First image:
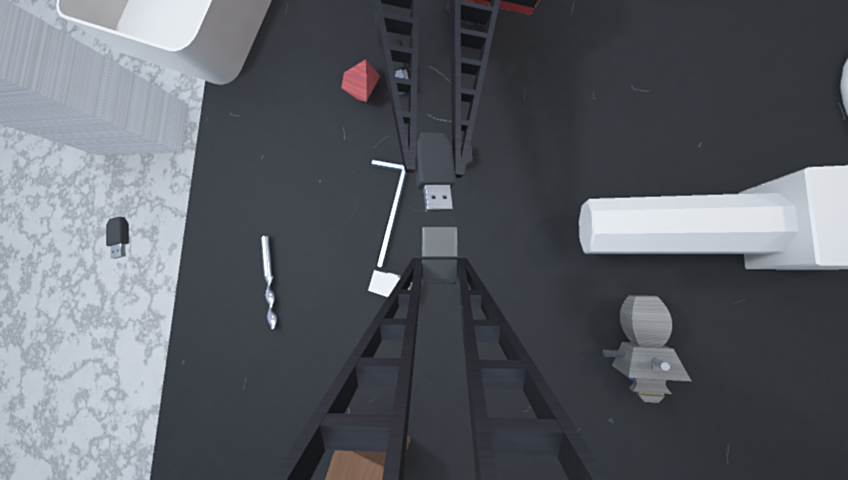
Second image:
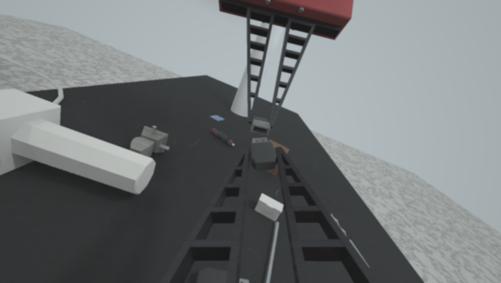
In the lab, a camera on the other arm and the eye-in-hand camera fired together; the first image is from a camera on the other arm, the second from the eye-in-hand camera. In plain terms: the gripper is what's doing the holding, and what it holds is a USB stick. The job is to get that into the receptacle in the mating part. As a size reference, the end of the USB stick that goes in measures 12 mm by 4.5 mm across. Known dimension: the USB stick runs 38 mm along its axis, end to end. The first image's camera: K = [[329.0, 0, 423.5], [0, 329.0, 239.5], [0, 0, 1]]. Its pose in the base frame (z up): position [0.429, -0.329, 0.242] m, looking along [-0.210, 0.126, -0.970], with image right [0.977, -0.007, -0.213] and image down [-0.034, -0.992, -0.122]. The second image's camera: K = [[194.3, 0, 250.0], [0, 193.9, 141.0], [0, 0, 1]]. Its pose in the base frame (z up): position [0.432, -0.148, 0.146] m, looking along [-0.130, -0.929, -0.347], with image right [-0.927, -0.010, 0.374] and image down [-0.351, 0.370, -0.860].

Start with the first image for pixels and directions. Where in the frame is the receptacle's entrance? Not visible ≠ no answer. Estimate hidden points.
(439, 228)
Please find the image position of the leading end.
(439, 210)
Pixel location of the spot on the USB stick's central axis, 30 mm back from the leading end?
(432, 150)
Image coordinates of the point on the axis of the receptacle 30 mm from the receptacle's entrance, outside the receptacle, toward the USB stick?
(439, 165)
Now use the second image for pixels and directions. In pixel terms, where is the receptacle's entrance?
(260, 130)
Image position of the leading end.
(259, 140)
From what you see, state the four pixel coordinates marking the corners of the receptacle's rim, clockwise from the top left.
(254, 126), (268, 129), (266, 134), (252, 131)
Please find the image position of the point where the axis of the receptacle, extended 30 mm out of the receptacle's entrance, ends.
(260, 146)
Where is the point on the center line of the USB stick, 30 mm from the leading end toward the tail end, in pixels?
(263, 159)
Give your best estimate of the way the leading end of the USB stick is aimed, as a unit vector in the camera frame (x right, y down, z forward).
[-0.06, -0.45, 0.89]
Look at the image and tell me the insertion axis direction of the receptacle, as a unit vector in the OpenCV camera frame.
[0.04, -0.44, 0.90]
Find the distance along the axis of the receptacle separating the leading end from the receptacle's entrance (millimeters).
9.8 mm
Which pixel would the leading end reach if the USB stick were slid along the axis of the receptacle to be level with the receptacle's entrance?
(259, 135)
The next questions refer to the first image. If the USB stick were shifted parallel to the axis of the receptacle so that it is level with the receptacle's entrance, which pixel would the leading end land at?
(439, 231)
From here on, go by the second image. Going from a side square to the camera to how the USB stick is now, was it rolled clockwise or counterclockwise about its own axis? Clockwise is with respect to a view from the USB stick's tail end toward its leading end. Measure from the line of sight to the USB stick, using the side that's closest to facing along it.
clockwise
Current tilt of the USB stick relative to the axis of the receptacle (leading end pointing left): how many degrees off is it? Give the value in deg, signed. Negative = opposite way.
6
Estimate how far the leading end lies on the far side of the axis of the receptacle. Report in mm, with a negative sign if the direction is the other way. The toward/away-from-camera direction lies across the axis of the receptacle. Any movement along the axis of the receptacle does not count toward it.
4.8
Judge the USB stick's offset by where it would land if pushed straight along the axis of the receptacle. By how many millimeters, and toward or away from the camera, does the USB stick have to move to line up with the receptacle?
4.8 mm toward the camera.
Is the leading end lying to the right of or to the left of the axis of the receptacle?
left
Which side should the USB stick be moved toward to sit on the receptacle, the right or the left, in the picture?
right
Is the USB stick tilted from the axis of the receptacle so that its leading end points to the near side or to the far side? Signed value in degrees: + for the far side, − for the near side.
-1
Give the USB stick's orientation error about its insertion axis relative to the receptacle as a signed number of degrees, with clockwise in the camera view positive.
-15°
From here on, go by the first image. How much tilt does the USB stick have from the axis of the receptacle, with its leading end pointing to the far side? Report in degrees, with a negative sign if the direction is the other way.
0
